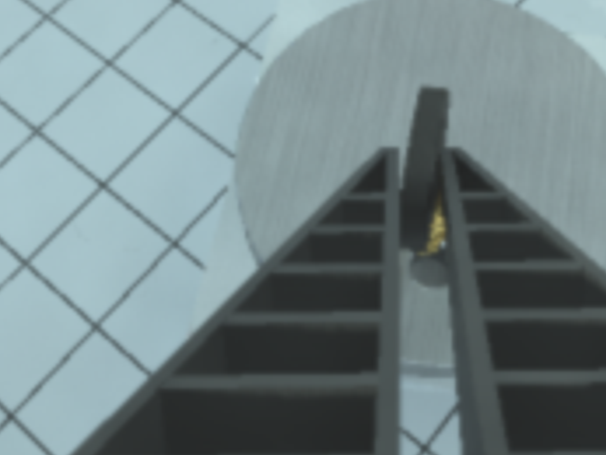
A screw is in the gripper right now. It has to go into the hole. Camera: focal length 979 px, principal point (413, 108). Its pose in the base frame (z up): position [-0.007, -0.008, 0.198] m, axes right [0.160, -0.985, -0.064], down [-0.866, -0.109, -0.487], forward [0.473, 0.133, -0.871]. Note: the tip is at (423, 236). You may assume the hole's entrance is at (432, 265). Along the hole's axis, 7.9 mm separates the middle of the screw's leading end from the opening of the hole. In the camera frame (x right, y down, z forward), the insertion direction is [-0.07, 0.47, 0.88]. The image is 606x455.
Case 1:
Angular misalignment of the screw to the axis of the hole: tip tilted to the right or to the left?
Right
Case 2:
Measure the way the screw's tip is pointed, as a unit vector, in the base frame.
[-0.16, 0.04, -0.99]
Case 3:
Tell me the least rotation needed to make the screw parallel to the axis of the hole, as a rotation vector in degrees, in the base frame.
[6, -9, -1]
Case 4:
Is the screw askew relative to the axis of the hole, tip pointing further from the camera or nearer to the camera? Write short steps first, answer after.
Tip at (423, 236)
30 mm back along its center line: (424, 142)
If it were straight, that would be at (438, 171)
The difference has a component of 25.8 px further from the camera
At about 5.51 px/mm, that's 25.8 / 5.51 = 4.7 mm
Its back end leans asin(4.7 / 30) = 9° that way, so its tip points nearer to the camera
Final answer: Nearer
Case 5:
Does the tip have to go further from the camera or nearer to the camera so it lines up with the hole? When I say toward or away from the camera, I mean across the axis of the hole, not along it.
Nearer
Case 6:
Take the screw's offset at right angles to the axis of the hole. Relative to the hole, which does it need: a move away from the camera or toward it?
toward
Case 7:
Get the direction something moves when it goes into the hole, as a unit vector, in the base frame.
[0.00, 0.14, -0.99]
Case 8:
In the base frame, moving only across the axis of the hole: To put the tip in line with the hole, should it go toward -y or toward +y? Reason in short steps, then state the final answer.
Move to the right ≈ 3.1 mm, along [-0.08, -0.99, -0.14]
Move further from the camera ≈ -2.3 mm, along [1.00, -0.08, -0.01]
y: 3.1 × -0.99 + -2.3 × -0.08 = -2.9 mm
Final answer: -y
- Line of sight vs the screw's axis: 31°
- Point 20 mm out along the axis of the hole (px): (442, 228)
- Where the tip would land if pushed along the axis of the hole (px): (419, 250)
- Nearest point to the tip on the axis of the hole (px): (436, 251)
